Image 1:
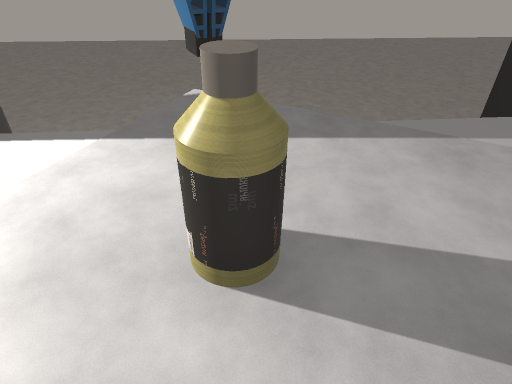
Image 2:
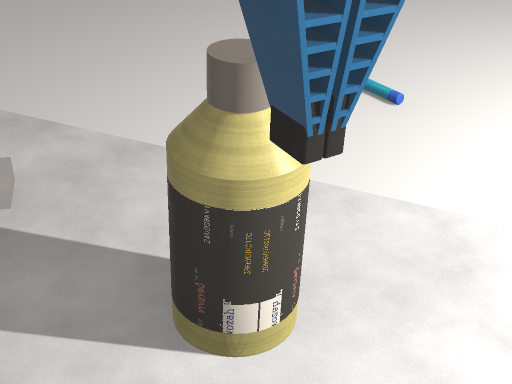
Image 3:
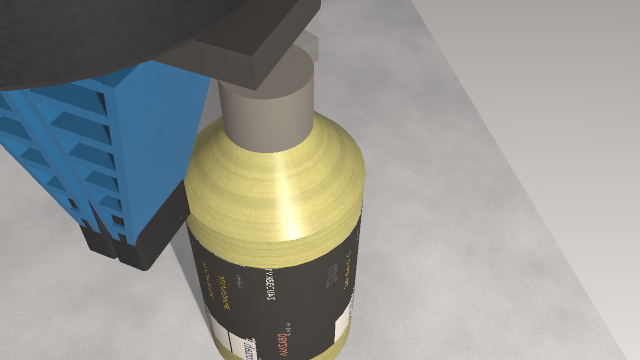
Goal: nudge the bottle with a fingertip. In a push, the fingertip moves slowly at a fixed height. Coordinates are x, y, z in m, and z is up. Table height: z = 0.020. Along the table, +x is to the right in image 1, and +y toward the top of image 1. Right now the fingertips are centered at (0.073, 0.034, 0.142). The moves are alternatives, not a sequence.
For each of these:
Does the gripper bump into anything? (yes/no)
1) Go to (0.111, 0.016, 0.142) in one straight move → no
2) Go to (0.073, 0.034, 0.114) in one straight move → no
